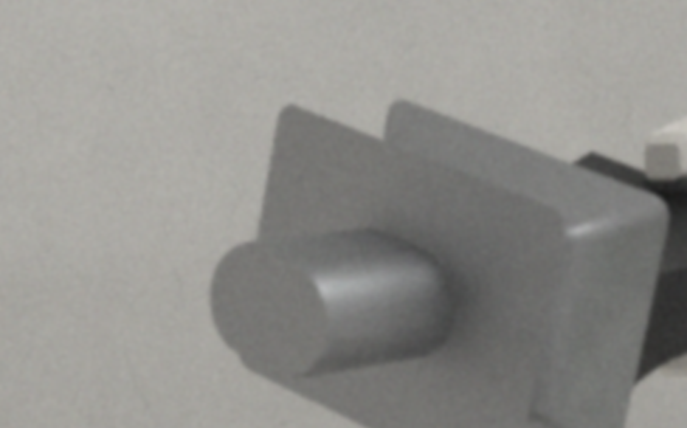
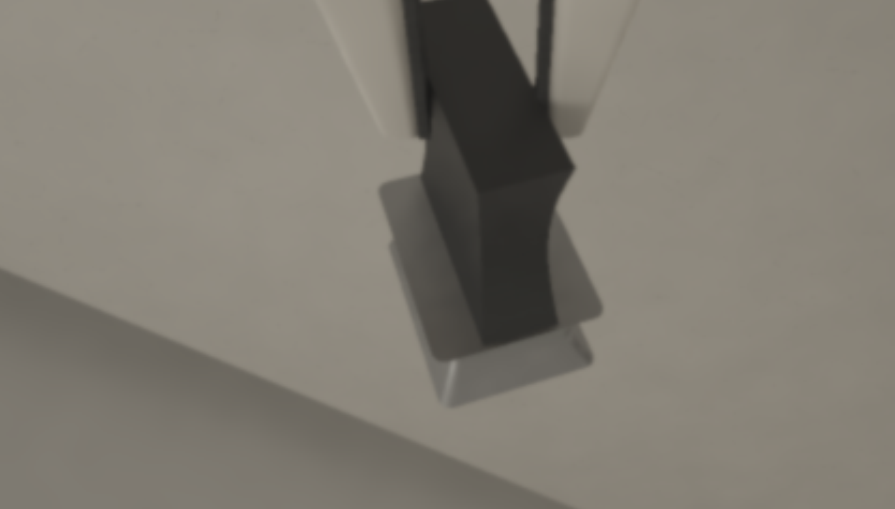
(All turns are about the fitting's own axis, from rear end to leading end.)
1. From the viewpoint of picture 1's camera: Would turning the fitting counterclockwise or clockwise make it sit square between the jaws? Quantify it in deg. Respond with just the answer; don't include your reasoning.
counterclockwise, 19°
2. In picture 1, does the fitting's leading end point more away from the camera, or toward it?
toward
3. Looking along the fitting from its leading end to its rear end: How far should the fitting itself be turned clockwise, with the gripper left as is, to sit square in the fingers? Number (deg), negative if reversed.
-19
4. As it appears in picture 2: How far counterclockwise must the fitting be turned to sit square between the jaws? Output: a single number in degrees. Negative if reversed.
-19
